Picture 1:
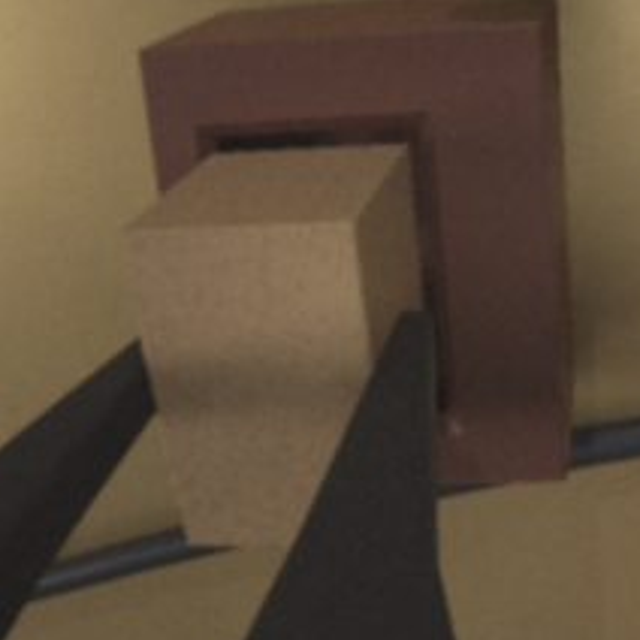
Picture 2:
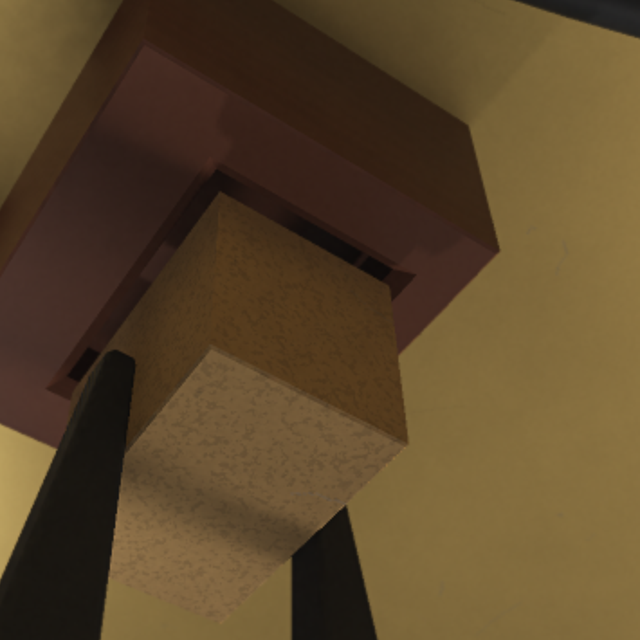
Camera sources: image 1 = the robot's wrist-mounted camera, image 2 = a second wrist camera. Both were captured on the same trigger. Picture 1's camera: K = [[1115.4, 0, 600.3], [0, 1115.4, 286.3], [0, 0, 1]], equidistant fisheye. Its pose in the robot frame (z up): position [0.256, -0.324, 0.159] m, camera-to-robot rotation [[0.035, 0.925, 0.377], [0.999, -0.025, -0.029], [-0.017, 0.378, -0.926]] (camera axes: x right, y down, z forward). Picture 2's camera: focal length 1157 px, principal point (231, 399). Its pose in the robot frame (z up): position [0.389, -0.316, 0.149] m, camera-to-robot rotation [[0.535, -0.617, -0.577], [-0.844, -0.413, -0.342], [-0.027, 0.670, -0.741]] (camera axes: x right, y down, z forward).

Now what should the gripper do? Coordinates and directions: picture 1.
It's lined up and straight, so slide it straight in.

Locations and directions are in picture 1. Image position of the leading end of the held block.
(326, 292)

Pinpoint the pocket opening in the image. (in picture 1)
(329, 284)

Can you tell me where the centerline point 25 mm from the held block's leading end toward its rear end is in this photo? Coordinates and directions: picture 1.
(270, 384)

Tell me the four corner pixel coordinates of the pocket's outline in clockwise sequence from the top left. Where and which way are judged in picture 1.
(210, 140), (416, 128), (445, 419), (256, 420)

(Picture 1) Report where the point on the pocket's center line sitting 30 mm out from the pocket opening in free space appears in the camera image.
(260, 394)

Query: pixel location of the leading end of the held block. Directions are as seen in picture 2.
(224, 339)

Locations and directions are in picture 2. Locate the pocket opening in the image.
(222, 334)

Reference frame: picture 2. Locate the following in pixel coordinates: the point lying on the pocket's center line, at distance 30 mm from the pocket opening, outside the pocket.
(213, 504)

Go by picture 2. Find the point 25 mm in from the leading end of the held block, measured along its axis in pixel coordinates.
(217, 479)

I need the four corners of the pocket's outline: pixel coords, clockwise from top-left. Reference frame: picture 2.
(215, 177), (394, 278), (227, 461), (64, 386)

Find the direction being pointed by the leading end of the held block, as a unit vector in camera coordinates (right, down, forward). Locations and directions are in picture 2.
[0.03, -0.67, 0.74]

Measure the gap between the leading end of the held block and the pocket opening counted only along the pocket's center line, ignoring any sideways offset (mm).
1.6 mm

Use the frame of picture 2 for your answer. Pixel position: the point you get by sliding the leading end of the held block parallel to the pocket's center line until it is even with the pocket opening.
(224, 332)

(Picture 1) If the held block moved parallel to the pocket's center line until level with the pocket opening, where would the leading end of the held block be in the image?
(329, 288)

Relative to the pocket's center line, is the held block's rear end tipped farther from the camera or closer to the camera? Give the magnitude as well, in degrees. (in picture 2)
0 deg

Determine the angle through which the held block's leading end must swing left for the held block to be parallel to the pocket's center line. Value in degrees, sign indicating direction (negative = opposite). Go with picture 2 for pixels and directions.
0
